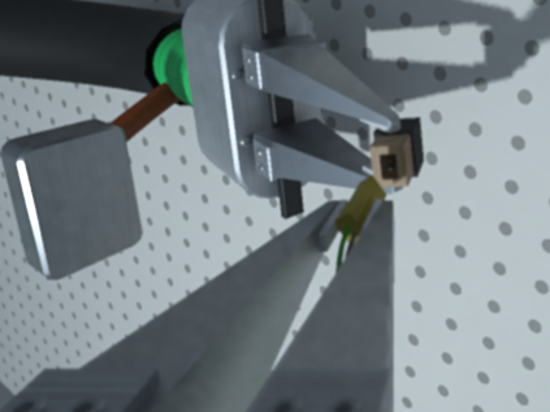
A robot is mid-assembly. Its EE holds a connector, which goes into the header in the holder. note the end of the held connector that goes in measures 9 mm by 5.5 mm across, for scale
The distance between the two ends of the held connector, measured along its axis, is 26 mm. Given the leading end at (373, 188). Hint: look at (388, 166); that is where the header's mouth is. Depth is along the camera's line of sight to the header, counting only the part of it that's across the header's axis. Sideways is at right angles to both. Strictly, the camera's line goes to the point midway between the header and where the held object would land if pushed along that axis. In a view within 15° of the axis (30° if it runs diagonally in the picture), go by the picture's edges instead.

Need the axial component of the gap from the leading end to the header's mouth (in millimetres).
8.7
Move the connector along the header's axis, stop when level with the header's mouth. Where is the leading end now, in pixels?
(379, 178)
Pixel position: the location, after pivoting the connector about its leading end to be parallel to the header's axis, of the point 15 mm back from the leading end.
(361, 208)
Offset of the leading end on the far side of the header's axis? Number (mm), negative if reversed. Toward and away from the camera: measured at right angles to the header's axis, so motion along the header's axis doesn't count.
5.5
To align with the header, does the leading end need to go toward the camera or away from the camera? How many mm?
5.5 mm toward
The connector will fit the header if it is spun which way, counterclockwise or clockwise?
clockwise
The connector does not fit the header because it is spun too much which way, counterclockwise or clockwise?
counterclockwise
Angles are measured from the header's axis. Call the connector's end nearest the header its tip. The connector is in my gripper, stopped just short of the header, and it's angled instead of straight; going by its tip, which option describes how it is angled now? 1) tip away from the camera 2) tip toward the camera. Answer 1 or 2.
2
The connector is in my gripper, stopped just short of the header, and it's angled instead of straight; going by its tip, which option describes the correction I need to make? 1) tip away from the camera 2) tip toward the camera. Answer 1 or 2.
1
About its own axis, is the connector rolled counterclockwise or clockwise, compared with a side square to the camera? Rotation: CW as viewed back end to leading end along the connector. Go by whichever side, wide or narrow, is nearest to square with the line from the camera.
clockwise
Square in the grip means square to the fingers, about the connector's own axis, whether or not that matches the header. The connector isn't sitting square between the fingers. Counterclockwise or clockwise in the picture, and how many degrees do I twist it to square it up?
Clockwise, 32°
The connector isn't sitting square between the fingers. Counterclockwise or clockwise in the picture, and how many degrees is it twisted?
Counterclockwise, 32°
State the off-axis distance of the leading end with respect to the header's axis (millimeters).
5.5
